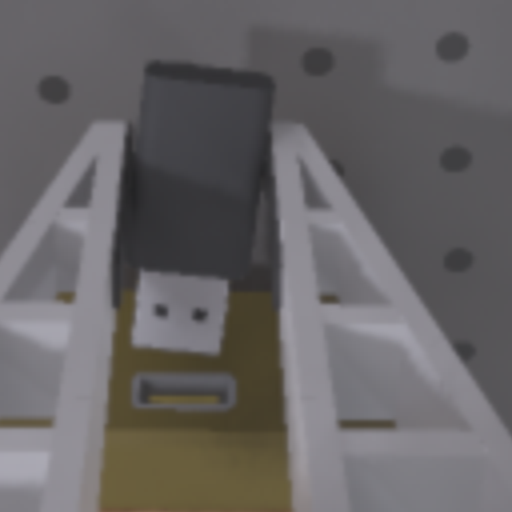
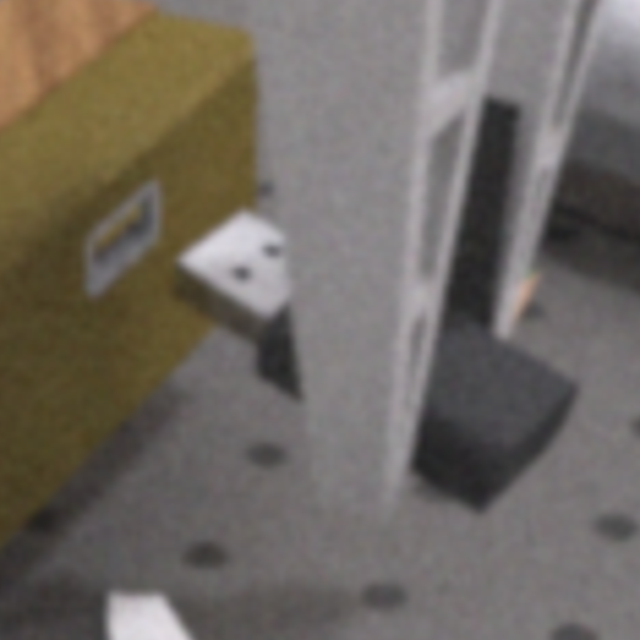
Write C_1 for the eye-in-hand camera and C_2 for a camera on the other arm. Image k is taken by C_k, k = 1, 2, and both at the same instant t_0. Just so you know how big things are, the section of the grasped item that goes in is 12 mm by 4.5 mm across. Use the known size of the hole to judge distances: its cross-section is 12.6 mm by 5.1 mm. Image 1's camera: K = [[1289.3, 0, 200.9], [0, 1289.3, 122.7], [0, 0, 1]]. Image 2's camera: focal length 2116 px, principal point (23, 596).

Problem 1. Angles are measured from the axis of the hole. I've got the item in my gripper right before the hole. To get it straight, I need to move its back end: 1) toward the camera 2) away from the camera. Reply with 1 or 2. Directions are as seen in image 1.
1
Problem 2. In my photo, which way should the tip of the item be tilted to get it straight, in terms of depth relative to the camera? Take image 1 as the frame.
Away from the camera
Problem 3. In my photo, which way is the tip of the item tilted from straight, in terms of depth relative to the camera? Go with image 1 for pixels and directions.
Toward the camera
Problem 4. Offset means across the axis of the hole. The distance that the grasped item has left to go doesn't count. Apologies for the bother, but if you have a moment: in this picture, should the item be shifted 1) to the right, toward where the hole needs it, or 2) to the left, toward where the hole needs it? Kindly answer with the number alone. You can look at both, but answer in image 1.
1
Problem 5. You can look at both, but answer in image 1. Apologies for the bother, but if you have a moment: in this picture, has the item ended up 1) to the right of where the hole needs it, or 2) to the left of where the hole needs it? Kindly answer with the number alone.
2
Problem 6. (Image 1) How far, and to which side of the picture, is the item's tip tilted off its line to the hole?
7° to the left
